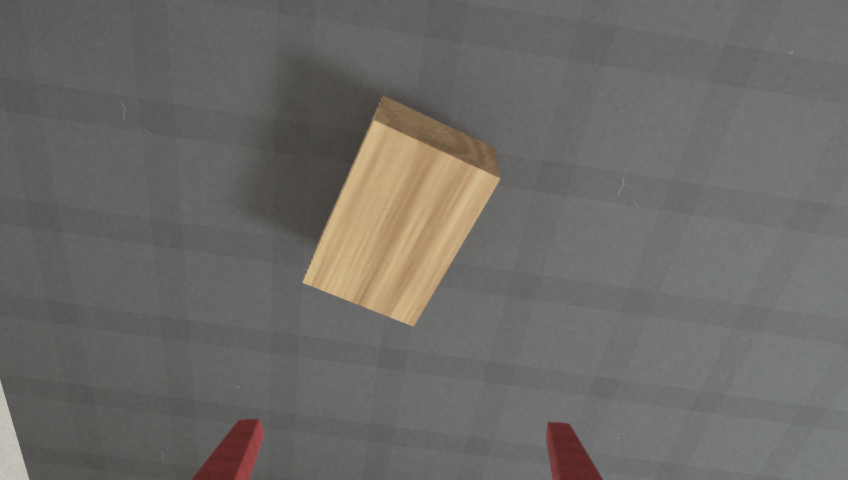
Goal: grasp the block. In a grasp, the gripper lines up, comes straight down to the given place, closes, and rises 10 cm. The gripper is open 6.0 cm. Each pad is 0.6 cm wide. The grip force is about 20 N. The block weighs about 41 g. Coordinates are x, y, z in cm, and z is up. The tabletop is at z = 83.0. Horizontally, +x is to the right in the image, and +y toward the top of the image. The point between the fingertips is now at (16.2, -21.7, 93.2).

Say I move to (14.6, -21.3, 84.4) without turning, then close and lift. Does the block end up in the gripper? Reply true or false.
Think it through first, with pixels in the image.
Open fingertips: (284, 216) and (460, 216)
Their height above the table: 1.4 cm
Way in: a finger hits the block at (461, 238).
Answer: false

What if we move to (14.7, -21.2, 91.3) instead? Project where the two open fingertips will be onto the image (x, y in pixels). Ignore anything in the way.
(219, 347) and (471, 349)

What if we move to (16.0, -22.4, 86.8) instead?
(314, 283) and (505, 283)

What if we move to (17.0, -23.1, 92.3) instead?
(313, 437) and (568, 441)

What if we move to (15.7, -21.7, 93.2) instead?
(238, 425) and (522, 429)

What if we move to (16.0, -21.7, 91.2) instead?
(275, 362) and (524, 363)

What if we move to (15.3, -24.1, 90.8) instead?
(264, 421) and (488, 423)
